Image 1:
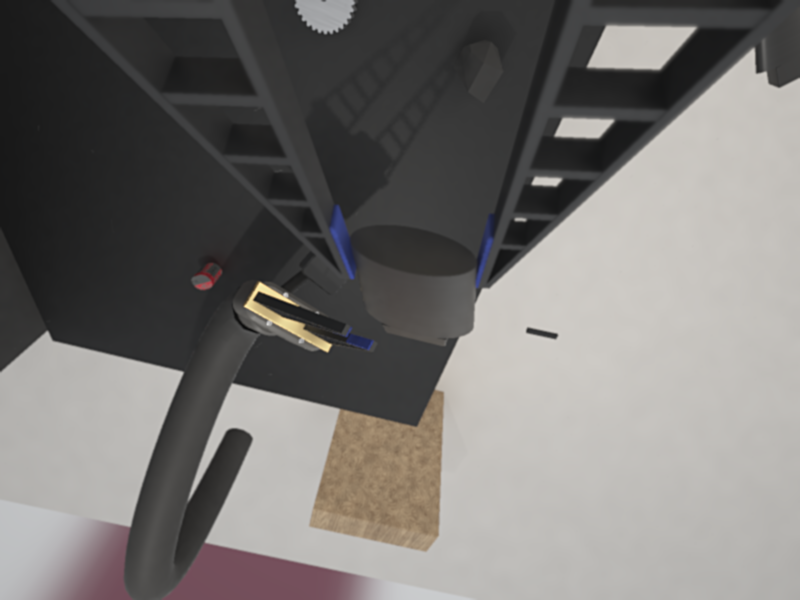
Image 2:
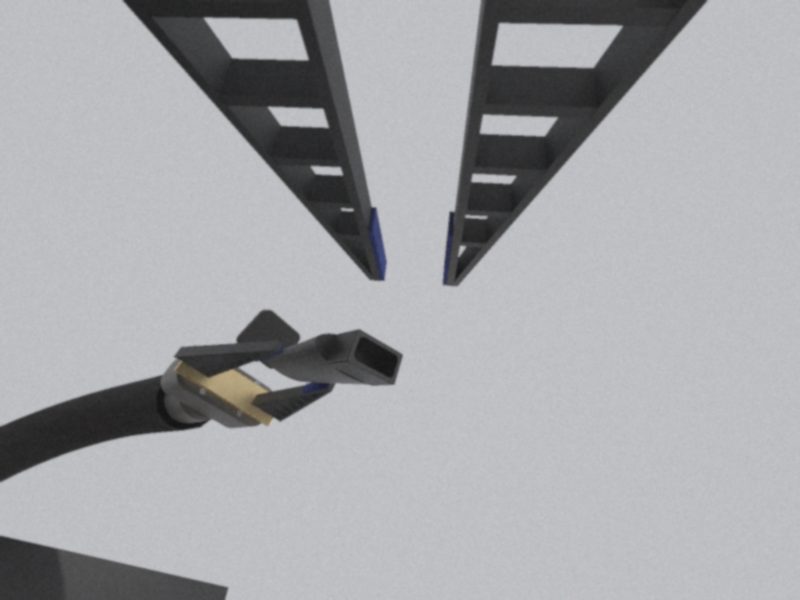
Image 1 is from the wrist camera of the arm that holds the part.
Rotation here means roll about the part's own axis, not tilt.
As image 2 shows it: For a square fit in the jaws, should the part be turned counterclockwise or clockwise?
clockwise
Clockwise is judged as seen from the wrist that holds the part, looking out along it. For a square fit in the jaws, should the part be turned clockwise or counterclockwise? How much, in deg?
counterclockwise, 9°
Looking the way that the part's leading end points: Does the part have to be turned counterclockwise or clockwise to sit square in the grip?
counterclockwise
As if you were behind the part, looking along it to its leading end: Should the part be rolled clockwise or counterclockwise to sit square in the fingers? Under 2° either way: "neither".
counterclockwise
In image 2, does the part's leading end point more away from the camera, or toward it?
toward
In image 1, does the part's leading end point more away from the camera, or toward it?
away
